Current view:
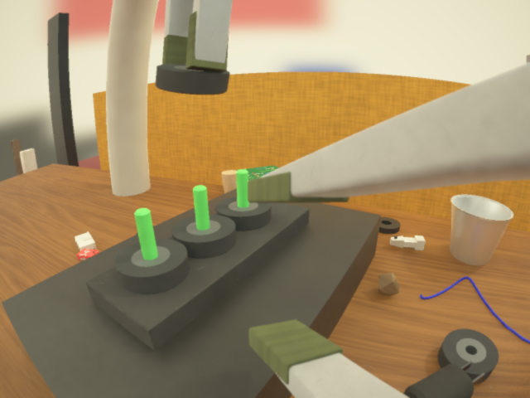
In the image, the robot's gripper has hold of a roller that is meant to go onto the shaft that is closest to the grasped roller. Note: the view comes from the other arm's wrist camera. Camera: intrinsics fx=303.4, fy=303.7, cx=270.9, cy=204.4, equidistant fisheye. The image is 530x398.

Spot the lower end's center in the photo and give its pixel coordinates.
(191, 87)
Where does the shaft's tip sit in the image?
(199, 186)
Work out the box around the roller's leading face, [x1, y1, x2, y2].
[155, 81, 227, 95]
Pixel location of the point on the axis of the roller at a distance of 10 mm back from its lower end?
(193, 72)
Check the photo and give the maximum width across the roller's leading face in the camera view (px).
72 px
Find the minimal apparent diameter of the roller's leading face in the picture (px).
13 px
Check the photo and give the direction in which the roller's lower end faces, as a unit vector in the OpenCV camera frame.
[-0.18, 0.85, 0.49]
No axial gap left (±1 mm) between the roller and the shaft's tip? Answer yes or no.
no
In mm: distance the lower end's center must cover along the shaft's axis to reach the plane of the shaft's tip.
68 mm
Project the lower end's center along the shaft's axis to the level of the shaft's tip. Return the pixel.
(197, 187)
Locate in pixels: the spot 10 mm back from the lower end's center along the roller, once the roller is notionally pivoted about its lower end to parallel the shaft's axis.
(190, 72)
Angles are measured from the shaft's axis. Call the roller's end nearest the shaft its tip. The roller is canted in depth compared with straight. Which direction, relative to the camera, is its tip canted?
Away from the camera
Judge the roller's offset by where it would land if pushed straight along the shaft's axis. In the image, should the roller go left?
No
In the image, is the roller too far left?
Yes
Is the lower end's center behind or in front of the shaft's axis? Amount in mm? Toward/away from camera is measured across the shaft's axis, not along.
Unclear from this view: probably between 3 mm in front and 8 mm behind. I'd look again from closer, or from another side.
